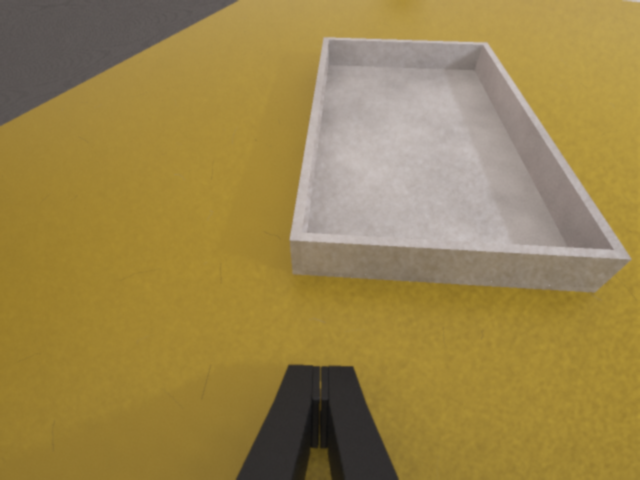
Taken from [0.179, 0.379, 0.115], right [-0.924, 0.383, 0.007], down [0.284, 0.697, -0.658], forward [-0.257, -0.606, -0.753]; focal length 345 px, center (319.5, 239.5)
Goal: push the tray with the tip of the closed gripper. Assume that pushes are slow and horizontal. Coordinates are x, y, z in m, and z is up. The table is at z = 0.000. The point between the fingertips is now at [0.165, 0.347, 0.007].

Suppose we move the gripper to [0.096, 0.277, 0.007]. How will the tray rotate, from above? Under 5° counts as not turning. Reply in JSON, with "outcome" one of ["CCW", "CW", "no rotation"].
{"outcome": "no rotation"}

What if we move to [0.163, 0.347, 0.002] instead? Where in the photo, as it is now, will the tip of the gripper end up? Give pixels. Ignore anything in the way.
[325, 390]

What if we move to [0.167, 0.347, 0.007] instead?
[313, 391]
